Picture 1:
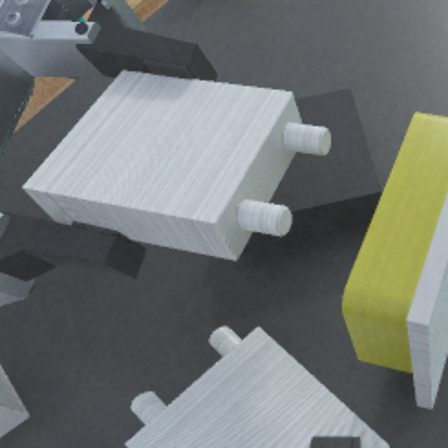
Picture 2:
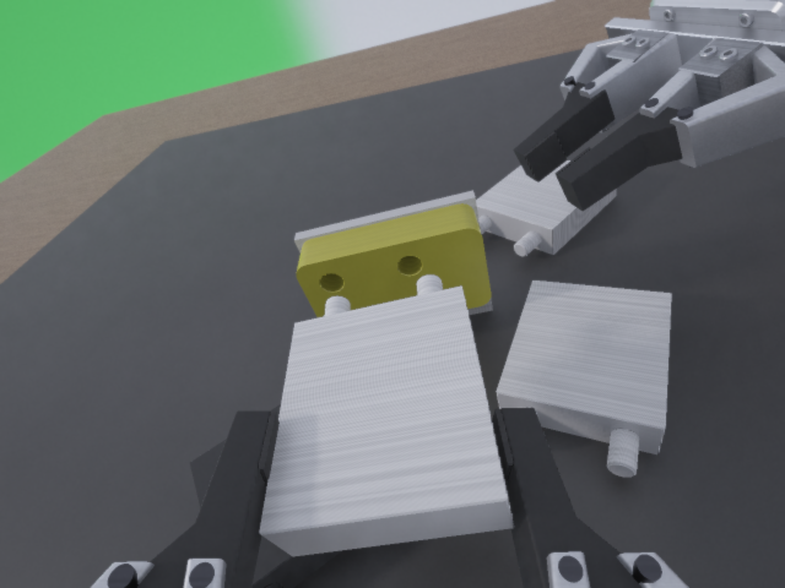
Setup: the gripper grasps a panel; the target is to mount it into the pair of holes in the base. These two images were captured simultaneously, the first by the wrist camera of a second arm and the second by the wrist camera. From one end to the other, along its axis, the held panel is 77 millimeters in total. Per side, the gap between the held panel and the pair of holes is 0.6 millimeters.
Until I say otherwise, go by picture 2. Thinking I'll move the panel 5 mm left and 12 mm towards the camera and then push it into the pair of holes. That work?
No. That move goes the wrong way. Tilt the panel's tail end 2° towards the camera, pivoting on its tip. Move the panel 5 mm left and 12 mm away from the camera. Then push it straight in.

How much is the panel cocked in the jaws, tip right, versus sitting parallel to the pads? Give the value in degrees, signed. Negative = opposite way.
-1

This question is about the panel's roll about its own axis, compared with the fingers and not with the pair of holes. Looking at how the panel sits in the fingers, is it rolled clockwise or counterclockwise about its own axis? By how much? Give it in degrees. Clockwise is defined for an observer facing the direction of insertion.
16° counterclockwise
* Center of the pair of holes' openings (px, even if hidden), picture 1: (394, 196)
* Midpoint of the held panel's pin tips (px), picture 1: (306, 179)
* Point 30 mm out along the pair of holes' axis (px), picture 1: (306, 179)
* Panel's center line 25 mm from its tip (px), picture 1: (232, 167)
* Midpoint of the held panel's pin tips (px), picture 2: (382, 293)
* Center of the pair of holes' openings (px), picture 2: (370, 274)
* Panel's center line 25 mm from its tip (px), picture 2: (384, 349)
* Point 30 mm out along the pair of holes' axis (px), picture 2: (369, 327)
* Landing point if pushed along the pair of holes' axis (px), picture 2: (382, 251)
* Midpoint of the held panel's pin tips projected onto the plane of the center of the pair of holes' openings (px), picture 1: (384, 194)

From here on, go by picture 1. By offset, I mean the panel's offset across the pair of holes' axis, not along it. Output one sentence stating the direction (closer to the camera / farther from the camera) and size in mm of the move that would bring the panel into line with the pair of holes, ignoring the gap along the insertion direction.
Move it 12 mm farther from the camera.

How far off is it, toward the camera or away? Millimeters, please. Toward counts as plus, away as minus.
+12 mm
